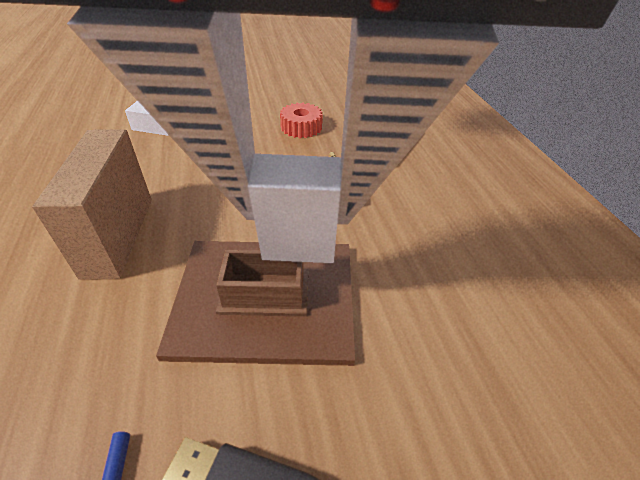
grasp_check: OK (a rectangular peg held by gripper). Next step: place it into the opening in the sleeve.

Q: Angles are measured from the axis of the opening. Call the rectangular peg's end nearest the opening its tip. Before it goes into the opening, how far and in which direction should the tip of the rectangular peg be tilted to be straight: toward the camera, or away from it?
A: 11° toward the camera
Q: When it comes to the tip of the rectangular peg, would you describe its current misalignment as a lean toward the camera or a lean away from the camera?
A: Away
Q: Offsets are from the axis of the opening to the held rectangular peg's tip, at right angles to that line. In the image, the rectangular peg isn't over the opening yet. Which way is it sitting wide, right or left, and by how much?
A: Right, 14.5 mm
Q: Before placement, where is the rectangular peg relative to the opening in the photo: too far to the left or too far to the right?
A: It's too far to the right.
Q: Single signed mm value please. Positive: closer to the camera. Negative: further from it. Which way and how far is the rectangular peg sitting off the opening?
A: -2.8
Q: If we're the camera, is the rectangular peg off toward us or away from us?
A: away from us
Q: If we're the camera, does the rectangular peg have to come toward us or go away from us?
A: toward us
